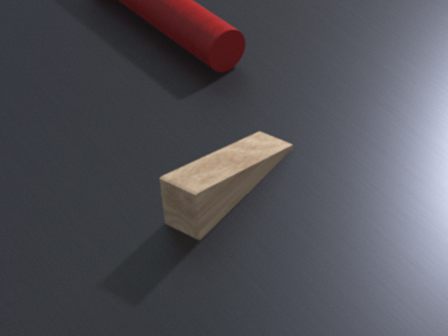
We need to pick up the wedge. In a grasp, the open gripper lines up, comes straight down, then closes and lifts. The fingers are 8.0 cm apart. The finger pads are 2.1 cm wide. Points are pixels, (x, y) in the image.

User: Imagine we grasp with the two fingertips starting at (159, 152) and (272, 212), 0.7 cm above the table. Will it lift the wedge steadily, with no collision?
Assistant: Yes
